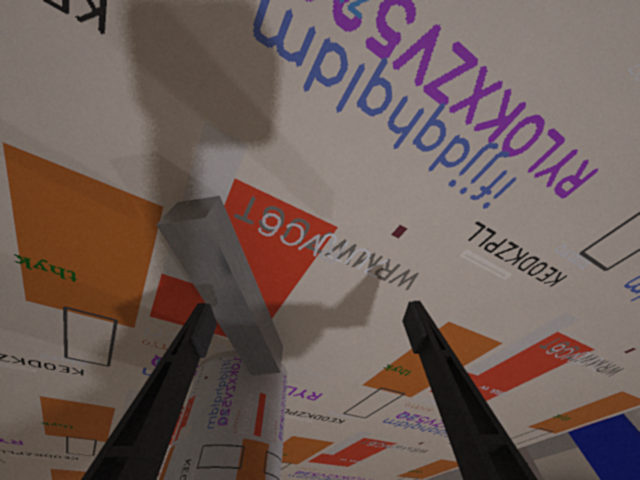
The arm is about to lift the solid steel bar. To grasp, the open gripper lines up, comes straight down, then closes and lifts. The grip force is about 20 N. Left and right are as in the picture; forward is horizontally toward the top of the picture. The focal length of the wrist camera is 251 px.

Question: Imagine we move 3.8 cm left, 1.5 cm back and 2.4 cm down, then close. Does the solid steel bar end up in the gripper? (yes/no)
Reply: yes

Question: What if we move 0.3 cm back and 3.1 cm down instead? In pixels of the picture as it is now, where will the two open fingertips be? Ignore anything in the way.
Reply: (232, 269) and (387, 268)

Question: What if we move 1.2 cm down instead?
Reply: (221, 292) and (397, 291)
